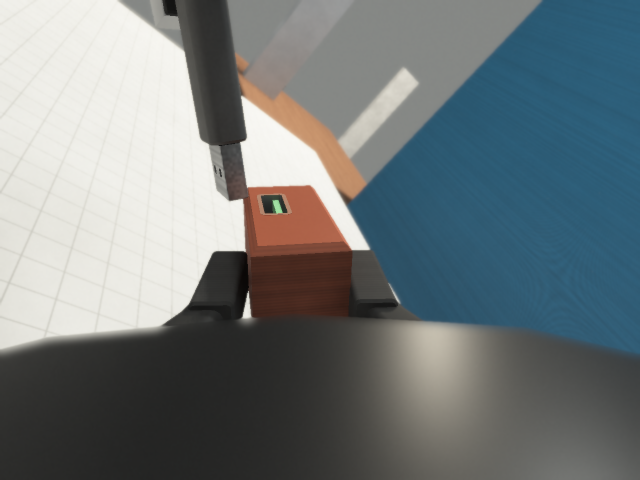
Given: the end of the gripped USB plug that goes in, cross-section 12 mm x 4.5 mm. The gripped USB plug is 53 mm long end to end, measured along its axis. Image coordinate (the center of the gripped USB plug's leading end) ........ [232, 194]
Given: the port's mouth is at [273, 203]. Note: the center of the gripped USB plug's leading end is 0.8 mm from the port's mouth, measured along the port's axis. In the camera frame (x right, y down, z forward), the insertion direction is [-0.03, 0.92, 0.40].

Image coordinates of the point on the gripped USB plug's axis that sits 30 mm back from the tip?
[208, 50]
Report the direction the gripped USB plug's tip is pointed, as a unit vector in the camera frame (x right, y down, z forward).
[0.09, 0.93, 0.35]
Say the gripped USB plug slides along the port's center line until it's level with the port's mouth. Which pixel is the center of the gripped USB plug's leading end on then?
[232, 197]
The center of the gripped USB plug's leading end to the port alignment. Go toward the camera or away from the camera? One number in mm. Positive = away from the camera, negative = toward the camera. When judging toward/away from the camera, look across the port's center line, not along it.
-4.8
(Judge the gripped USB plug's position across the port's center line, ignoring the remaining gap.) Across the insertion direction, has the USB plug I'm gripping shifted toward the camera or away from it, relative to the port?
It has shifted away from the camera.
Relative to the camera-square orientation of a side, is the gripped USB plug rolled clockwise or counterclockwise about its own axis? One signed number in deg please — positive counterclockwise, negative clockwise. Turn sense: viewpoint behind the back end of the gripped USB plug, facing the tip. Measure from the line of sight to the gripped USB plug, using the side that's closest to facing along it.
11.9
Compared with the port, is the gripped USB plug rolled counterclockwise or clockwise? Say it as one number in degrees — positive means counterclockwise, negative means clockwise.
13.7
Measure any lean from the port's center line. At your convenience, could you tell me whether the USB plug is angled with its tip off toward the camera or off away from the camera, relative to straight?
Toward
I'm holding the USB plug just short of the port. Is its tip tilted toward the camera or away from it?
Toward the camera.
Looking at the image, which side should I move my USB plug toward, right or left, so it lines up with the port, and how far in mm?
Right, 9.0 mm
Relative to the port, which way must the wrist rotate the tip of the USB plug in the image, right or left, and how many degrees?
Left, 6.1 degrees
